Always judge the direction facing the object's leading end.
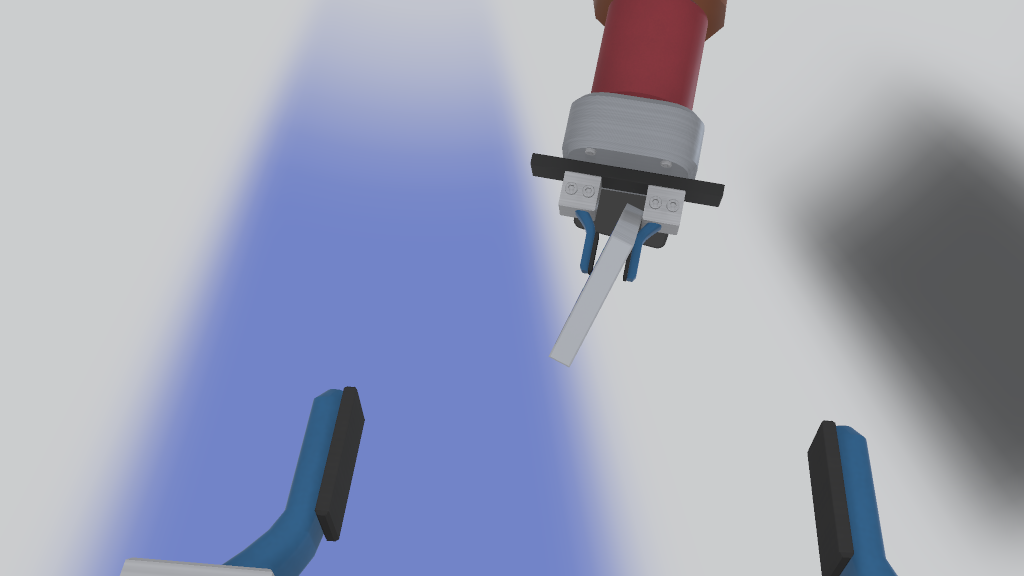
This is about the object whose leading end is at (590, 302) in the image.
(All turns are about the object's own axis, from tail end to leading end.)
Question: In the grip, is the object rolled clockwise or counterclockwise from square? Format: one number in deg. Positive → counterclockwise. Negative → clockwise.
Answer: -17.2
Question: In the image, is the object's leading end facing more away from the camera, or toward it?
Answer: toward
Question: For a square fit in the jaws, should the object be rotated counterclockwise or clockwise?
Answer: counterclockwise
